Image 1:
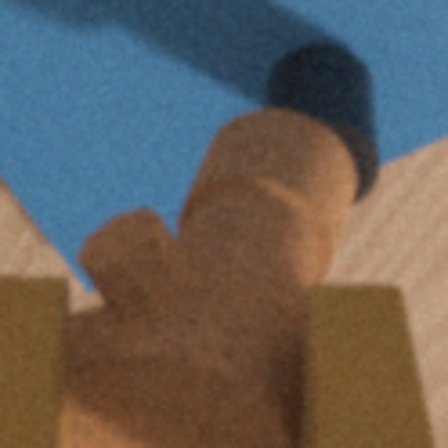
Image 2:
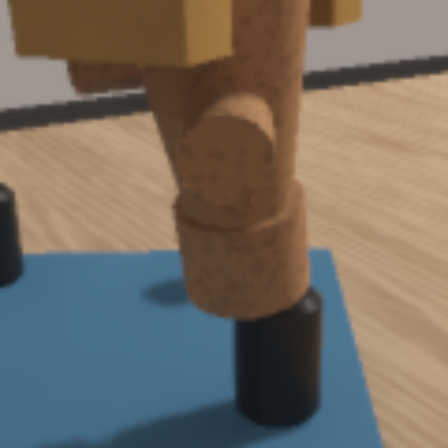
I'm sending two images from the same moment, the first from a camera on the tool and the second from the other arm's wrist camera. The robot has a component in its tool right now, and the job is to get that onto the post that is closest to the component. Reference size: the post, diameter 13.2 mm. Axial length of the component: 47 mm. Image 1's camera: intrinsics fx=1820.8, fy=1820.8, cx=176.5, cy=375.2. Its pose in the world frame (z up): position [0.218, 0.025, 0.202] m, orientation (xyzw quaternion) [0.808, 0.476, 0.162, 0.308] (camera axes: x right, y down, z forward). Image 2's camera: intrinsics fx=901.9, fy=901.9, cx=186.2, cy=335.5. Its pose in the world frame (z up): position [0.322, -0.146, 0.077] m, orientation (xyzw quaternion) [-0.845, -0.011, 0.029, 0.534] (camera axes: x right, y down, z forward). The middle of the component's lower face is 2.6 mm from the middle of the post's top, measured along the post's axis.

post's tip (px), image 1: (324, 175)
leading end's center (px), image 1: (280, 172)
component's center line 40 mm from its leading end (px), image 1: (192, 402)
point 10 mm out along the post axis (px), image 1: (326, 226)
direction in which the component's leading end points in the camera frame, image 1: [0.26, -0.65, 0.72]
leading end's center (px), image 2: (247, 283)
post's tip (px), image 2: (277, 290)
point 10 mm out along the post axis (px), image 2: (278, 225)
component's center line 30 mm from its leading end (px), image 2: (223, 79)
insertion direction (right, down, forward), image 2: [0.04, 0.90, 0.43]
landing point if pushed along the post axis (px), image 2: (248, 300)
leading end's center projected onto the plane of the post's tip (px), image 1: (280, 159)

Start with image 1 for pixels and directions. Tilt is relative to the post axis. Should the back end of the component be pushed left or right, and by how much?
Right, 13.3°

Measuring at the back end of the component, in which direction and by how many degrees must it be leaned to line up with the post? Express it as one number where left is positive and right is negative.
-13.3°

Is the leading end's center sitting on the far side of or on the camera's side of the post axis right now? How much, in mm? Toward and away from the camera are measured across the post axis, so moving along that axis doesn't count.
camera's side, 2.5 mm

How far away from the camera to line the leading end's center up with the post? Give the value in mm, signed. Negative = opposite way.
2.5

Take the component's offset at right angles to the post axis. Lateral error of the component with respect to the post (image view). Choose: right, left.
Left

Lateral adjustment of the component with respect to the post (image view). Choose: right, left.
Right

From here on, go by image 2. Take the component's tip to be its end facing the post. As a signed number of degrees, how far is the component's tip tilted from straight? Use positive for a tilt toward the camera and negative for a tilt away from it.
-12.4°

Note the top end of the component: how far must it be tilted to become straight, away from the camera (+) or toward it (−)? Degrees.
12.4°
